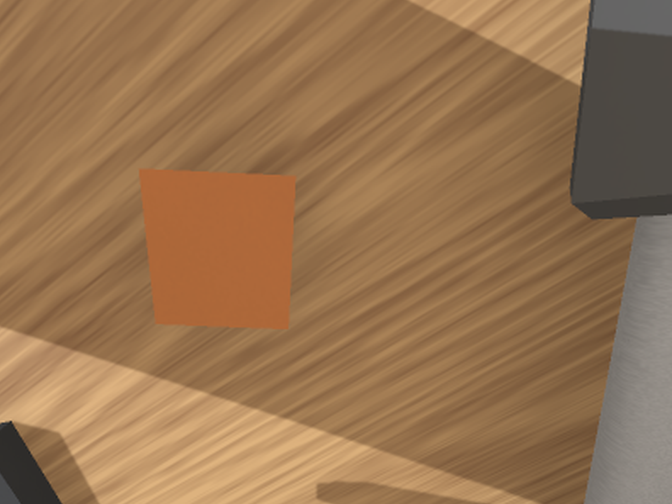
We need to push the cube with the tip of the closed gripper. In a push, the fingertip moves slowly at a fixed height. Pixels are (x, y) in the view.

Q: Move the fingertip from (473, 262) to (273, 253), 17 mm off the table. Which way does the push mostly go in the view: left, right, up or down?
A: left

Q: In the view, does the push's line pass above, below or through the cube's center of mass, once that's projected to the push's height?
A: Through it

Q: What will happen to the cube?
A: It slides along with almost no turn.
